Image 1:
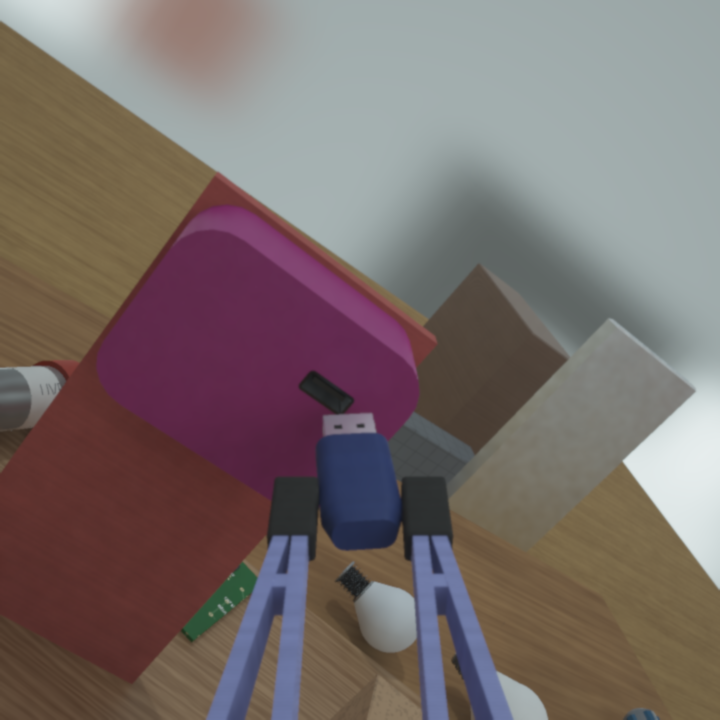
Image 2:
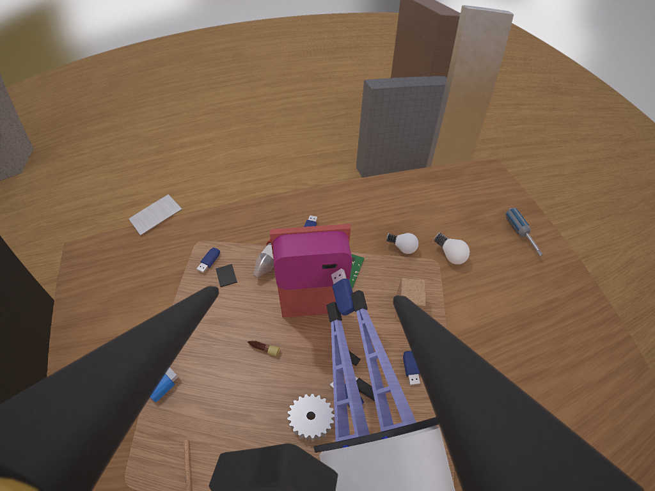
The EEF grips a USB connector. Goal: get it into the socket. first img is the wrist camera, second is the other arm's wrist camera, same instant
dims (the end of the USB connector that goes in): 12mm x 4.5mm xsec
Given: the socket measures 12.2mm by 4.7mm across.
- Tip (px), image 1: [347, 421]
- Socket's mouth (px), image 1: [326, 393]
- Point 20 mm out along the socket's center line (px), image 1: [325, 432]
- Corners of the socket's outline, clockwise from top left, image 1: [312, 372], [351, 400], [340, 413], [301, 386]
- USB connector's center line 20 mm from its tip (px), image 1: [354, 469]
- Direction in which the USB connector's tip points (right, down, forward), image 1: [-0.09, -0.46, 0.88]
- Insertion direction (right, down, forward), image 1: [-0.03, -0.40, 0.92]
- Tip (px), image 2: [337, 272]
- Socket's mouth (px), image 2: [329, 266]
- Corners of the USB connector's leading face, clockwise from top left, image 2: [330, 274], [341, 268], [344, 270], [333, 276]
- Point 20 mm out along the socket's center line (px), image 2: [332, 284]
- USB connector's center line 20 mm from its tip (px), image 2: [342, 290]
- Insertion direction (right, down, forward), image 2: [-0.12, -0.77, 0.63]
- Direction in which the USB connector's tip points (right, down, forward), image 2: [-0.21, -0.76, 0.61]
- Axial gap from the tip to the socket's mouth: 7.4 mm
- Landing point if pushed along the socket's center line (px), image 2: [336, 265]
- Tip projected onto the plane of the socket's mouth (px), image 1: [347, 407]
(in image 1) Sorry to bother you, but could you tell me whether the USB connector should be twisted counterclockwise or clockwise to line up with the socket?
Clockwise
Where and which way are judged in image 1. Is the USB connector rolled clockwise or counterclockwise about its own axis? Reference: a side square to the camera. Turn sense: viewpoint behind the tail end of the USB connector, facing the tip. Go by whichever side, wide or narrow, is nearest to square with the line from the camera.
Clockwise
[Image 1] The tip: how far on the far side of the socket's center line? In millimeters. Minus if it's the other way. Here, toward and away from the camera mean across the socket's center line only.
4.0
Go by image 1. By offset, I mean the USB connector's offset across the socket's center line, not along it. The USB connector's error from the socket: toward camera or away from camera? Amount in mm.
Away from camera, 4.0 mm.
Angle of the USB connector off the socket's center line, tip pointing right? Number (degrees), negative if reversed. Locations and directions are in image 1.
-4
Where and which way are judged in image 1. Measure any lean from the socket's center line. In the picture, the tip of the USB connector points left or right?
left
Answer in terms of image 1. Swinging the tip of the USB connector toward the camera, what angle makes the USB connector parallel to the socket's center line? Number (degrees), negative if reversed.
-4
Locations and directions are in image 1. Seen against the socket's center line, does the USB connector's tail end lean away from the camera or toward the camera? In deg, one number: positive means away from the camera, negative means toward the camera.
4
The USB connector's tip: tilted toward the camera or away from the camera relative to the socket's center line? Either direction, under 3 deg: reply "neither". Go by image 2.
neither
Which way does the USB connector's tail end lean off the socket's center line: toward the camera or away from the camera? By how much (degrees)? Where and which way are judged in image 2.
1 deg away
